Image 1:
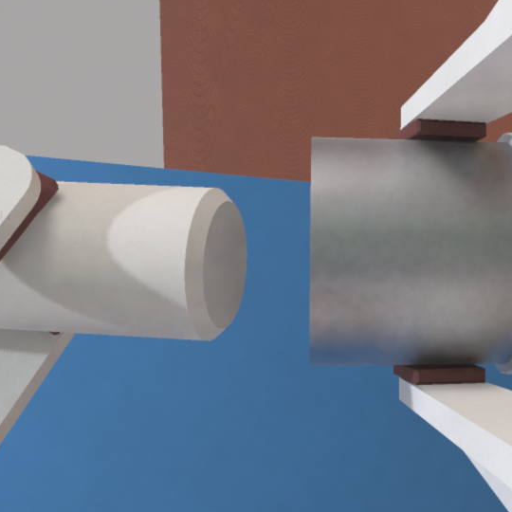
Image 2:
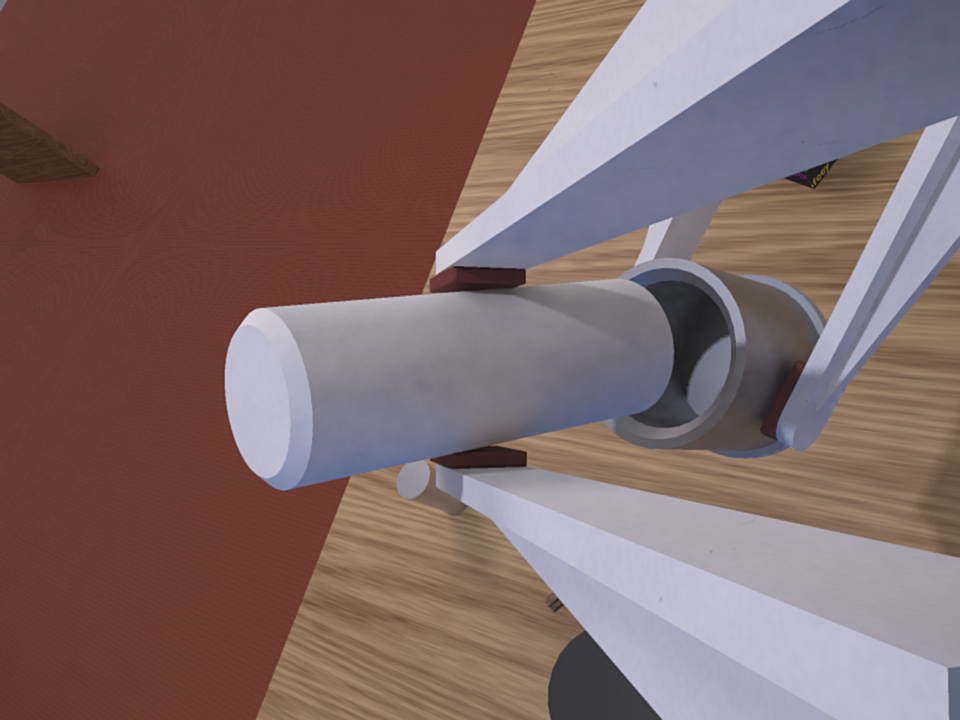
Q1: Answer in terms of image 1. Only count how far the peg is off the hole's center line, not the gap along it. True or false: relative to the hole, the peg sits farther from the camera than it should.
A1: False

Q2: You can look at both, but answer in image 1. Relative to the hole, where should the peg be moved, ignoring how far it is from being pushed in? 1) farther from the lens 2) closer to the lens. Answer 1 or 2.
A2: 1

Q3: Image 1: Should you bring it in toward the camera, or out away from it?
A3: Out away from it

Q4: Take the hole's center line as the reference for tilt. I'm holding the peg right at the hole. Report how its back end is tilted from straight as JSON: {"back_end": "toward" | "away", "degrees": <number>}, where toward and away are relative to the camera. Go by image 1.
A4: {"back_end": "away", "degrees": 13.3}

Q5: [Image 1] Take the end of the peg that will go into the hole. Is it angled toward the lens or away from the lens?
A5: Toward the lens

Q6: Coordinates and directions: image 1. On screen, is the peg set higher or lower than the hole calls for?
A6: lower

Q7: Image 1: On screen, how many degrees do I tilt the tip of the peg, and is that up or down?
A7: 2.3°, up

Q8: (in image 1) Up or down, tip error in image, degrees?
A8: Down 2.3°

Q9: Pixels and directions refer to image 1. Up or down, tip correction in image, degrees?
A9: Up 2.3°
